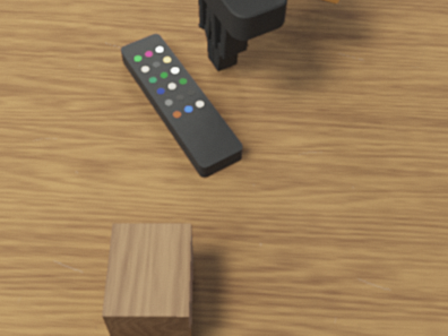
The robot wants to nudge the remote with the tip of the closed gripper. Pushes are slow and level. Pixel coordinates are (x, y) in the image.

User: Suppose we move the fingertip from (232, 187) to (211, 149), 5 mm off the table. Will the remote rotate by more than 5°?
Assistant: No
